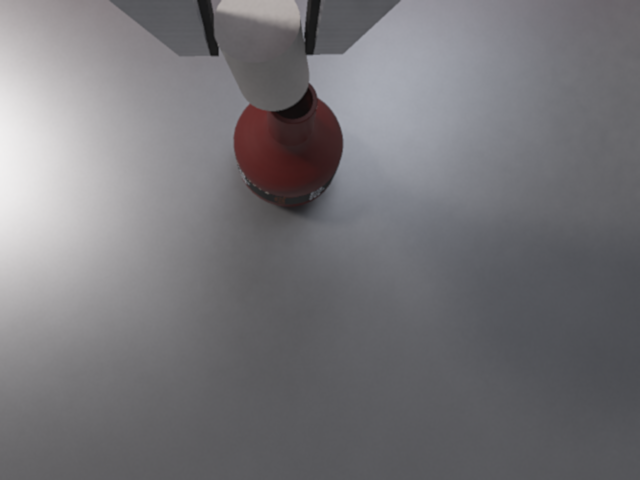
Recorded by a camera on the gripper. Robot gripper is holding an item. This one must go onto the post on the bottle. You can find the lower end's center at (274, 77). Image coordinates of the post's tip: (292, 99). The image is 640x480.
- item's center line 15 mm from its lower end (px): (263, 44)
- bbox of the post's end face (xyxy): [266, 75, 317, 123]
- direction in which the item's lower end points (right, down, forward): [0.06, 0.18, 0.98]
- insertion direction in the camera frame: [-0.10, 0.17, 0.98]
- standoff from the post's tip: 9 mm
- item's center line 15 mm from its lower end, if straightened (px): (273, 44)
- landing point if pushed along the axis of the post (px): (274, 94)
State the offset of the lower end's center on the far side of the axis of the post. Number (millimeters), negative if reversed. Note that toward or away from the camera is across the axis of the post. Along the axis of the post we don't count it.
1
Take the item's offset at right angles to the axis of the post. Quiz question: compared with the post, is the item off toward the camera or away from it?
Away from it
